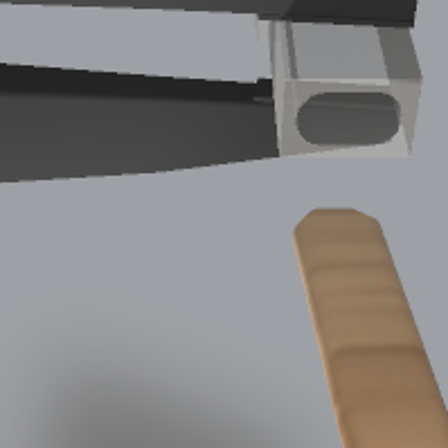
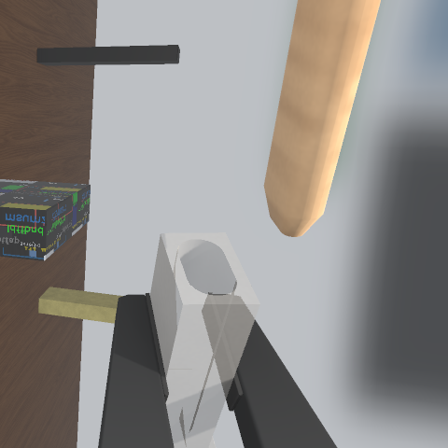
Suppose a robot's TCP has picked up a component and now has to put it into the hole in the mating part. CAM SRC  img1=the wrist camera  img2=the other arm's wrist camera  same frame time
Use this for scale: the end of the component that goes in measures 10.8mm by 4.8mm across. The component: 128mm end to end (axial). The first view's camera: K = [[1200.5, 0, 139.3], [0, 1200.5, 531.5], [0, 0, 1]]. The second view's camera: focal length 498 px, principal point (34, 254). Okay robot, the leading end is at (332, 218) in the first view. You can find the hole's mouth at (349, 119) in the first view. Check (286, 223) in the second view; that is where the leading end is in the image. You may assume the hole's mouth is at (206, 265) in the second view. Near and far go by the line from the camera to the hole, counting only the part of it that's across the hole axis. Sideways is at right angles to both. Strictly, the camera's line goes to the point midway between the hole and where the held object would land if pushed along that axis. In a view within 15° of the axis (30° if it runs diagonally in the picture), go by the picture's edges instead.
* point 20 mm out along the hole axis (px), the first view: (364, 206)
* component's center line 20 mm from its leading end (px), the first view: (357, 304)
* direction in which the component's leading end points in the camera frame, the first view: [-0.02, -0.67, 0.74]
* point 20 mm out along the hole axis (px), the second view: (237, 140)
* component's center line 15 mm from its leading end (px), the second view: (310, 114)
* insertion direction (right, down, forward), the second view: [0.02, 0.78, 0.62]
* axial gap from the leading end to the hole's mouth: 9 mm
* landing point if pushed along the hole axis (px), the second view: (268, 273)
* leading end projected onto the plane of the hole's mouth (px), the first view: (327, 181)

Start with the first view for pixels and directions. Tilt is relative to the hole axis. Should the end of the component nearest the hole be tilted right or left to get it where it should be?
right

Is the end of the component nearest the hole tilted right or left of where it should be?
left

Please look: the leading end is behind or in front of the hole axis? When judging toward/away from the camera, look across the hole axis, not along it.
behind

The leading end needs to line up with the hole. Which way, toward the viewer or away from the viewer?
toward

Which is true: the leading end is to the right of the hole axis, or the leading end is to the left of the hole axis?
left

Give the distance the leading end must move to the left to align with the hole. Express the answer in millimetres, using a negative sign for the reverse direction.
-4

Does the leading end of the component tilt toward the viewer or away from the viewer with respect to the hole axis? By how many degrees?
4° away

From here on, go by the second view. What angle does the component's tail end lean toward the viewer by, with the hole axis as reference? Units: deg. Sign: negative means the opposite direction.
-1
